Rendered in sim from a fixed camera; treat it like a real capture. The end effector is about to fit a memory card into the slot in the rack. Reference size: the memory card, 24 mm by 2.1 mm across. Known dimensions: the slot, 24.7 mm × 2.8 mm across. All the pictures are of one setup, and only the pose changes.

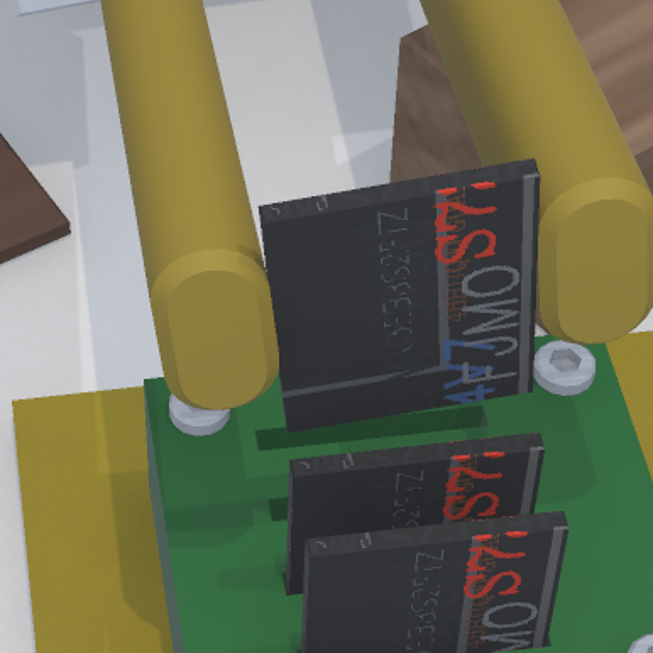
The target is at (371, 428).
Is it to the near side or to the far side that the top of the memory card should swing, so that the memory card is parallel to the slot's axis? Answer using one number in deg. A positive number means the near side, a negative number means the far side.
-4

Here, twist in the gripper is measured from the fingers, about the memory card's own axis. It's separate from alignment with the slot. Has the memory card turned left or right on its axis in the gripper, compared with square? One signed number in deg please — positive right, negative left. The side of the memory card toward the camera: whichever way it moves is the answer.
-1

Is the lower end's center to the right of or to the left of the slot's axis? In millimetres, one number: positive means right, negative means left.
+3.5

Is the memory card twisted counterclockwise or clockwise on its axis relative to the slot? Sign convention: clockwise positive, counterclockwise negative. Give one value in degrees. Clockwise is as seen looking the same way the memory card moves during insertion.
0

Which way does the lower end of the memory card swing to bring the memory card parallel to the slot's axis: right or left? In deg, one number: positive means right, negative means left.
-5

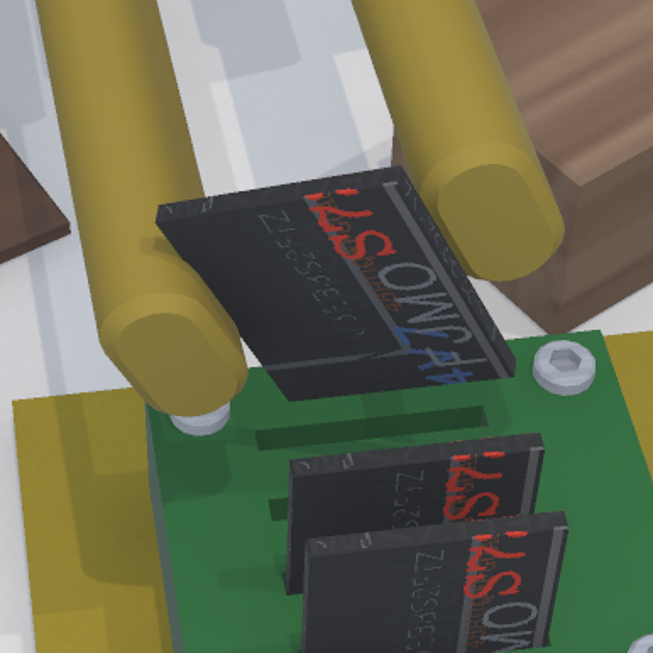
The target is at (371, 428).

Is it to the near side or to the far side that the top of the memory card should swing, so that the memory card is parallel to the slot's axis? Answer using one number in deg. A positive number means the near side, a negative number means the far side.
-7

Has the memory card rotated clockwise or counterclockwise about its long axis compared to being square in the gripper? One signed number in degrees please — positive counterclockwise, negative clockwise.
-21

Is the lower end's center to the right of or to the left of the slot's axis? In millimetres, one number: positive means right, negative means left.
+2.6

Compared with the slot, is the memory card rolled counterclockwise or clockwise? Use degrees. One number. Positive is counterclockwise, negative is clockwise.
-18

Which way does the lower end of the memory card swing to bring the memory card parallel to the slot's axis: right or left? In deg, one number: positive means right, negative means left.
-23

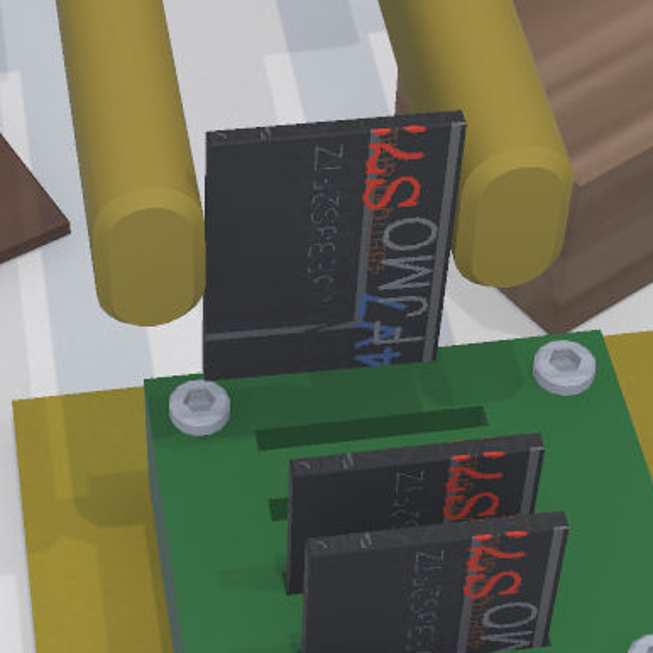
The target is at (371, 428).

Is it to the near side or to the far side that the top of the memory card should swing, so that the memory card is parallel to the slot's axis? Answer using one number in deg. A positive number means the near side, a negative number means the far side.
+3

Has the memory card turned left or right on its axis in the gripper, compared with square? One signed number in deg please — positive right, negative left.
0

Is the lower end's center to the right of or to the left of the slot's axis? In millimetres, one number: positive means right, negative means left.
-5.8

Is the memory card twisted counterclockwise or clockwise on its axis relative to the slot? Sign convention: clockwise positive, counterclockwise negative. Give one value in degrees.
0

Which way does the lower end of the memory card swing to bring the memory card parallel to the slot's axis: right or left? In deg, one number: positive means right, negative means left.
+1

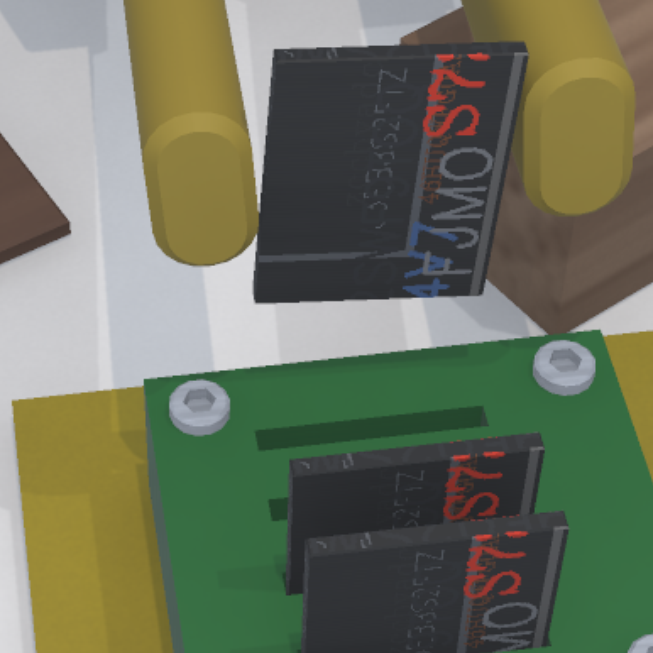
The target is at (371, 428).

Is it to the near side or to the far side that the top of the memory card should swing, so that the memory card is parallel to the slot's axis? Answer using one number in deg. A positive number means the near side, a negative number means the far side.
+4

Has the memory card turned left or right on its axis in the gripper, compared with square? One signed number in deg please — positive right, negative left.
0

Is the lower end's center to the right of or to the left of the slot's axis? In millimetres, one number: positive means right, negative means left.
-1.4

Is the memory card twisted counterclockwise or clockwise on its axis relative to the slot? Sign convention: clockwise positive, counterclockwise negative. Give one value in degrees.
+2

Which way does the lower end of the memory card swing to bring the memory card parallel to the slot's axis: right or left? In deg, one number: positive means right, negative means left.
+3

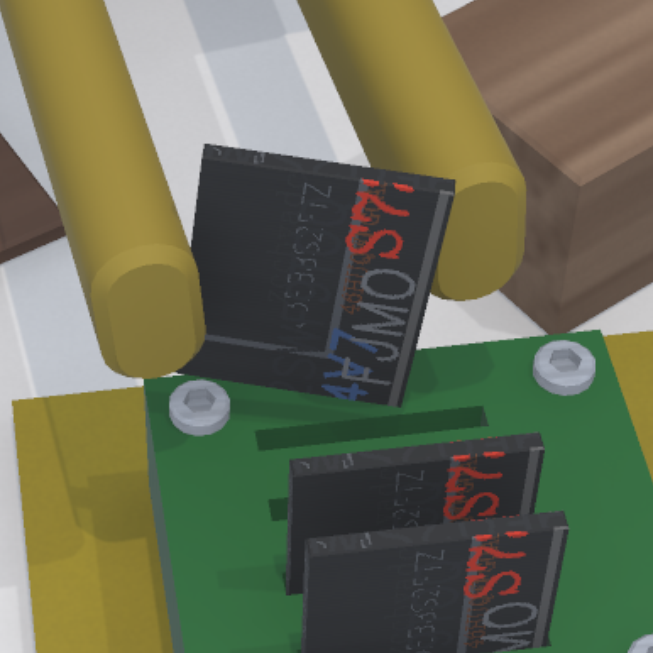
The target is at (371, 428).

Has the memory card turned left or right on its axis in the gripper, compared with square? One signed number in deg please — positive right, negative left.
-21

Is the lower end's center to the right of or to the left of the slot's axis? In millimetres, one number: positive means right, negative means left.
-9.0

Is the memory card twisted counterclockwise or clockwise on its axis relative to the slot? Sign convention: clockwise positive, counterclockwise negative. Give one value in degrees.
+15

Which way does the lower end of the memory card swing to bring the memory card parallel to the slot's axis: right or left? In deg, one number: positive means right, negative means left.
+6

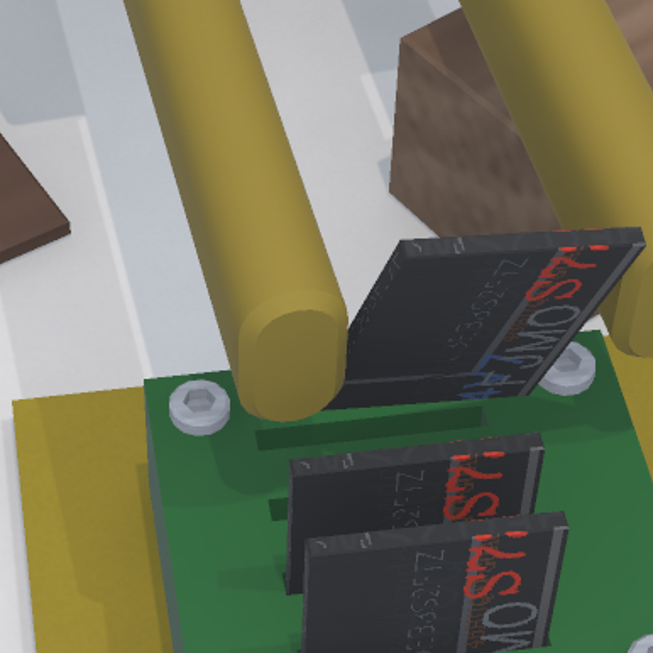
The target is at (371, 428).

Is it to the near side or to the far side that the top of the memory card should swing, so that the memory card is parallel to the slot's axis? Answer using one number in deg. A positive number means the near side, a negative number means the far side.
-11

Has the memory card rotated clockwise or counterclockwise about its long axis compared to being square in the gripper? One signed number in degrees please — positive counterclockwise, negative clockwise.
-1

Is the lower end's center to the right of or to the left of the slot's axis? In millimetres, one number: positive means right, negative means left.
+4.8

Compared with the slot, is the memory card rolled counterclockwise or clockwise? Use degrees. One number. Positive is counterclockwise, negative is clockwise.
+4

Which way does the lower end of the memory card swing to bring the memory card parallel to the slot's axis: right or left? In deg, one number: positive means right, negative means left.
+15

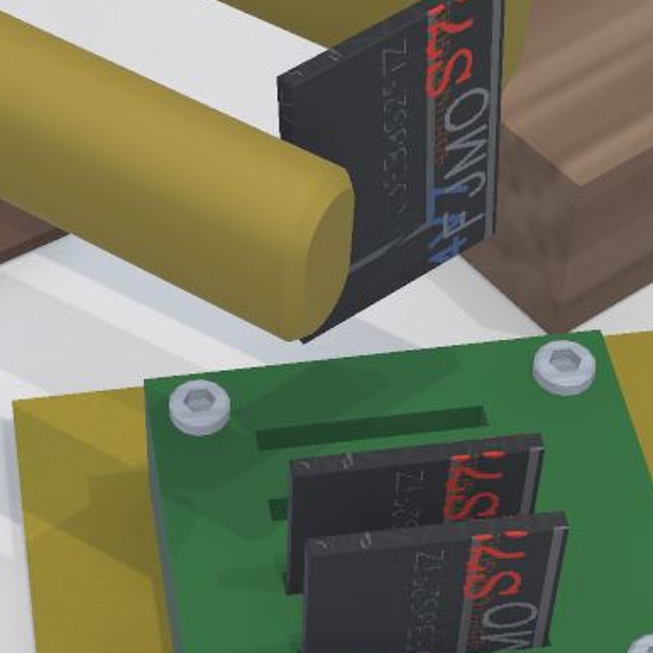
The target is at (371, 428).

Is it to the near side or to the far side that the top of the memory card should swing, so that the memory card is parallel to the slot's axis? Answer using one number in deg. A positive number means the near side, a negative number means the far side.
+2

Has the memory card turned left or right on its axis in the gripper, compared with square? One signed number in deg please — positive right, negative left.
-21

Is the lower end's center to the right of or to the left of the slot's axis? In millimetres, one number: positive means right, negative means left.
+1.2

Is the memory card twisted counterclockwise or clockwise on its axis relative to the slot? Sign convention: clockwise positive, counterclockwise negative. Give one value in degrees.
-29

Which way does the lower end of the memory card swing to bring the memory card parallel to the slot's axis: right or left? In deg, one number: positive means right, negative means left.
-3

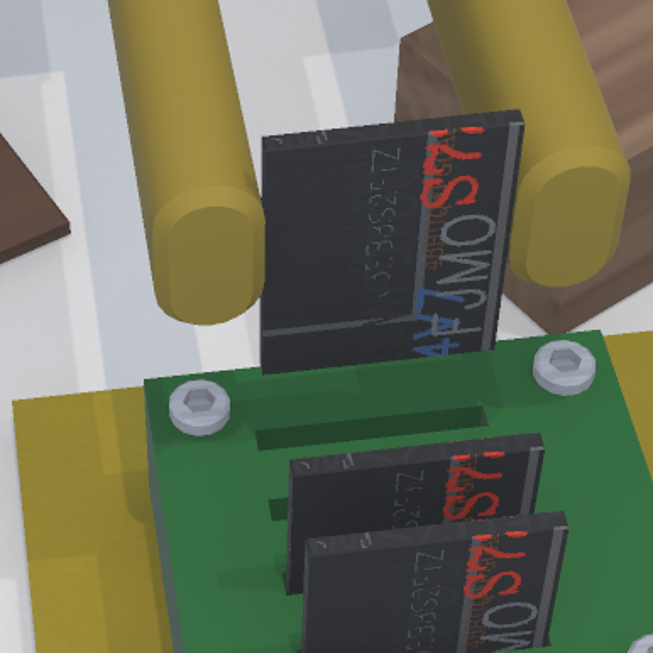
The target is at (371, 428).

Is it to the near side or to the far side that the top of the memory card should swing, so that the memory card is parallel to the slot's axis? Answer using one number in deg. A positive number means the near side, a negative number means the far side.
0

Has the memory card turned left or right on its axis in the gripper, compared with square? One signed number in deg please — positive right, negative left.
0

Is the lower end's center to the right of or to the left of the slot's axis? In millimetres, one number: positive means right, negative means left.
0.0

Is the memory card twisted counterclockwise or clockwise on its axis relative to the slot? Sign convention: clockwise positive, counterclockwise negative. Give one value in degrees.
0

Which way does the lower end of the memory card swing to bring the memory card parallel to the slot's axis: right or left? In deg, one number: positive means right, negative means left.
0
